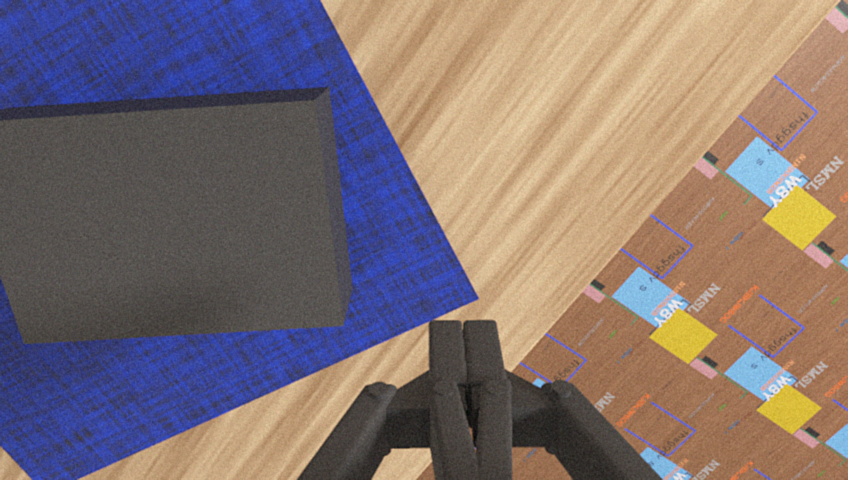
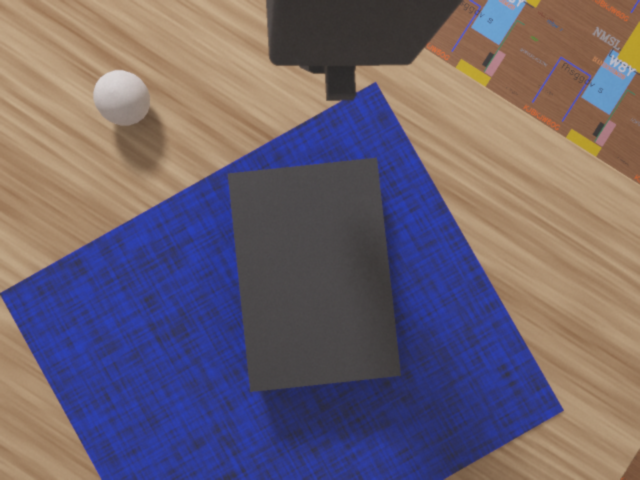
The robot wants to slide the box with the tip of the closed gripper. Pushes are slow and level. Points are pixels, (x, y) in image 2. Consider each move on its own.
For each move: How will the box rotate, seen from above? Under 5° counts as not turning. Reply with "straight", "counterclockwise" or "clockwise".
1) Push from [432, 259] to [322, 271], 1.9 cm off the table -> straight
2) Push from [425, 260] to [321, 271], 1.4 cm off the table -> straight
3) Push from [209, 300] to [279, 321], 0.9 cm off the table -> counterclockwise
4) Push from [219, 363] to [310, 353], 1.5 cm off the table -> counterclockwise
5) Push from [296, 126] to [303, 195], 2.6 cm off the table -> straight
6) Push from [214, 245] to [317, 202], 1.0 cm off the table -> clockwise
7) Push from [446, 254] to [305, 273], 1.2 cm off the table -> straight
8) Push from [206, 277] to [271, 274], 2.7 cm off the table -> straight
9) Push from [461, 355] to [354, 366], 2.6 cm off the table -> clockwise
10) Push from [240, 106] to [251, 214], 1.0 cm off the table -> counterclockwise
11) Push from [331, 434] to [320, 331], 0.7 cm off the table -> straight
